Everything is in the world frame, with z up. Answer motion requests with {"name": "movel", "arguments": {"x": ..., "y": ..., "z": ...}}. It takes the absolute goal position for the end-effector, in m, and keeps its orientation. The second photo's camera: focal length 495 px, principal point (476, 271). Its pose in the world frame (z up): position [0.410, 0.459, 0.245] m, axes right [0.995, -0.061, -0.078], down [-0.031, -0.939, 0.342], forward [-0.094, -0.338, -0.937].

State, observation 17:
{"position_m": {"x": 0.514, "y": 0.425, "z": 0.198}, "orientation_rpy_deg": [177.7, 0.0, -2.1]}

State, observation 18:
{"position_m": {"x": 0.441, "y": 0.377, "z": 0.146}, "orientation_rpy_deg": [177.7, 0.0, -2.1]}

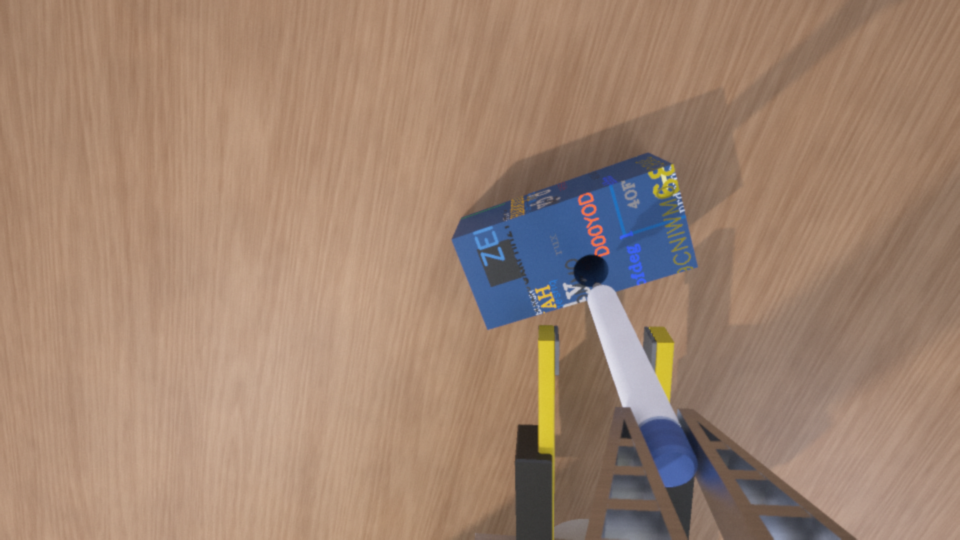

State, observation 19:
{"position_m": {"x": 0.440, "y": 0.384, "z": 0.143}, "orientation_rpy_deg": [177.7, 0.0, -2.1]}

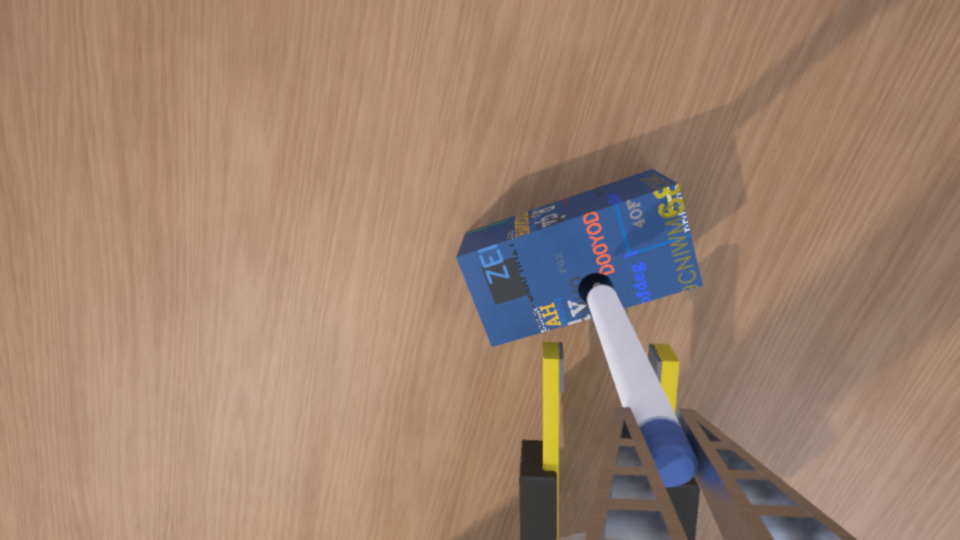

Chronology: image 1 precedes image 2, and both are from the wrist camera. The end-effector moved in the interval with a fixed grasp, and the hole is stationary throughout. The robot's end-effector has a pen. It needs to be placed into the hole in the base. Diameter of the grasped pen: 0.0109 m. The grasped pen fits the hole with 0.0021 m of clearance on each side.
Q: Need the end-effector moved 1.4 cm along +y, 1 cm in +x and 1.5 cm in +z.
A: {"name": "movel", "arguments": {"x": 0.450, "y": 0.398, "z": 0.158}}
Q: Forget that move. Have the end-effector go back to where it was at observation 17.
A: {"name": "movel", "arguments": {"x": 0.514, "y": 0.425, "z": 0.198}}
